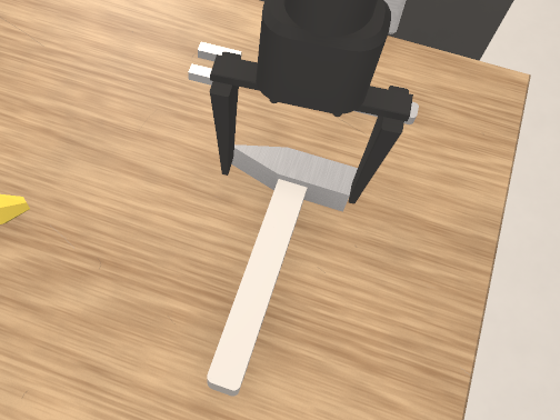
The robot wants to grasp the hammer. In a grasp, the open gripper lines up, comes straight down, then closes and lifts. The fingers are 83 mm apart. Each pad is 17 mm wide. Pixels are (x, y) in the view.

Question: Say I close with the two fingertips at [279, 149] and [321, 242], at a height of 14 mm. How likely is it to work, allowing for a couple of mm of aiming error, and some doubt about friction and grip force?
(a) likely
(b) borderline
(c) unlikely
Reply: b
